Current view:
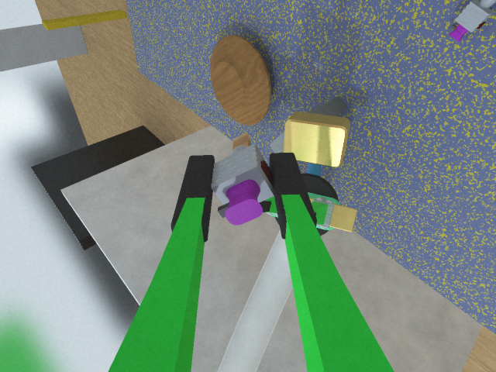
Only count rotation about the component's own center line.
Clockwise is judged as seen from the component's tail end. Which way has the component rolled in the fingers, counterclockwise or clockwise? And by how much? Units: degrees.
26.9° counterclockwise

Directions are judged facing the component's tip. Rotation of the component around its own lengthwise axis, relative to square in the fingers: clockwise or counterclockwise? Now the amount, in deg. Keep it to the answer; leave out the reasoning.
26.9° clockwise

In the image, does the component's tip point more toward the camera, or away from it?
away
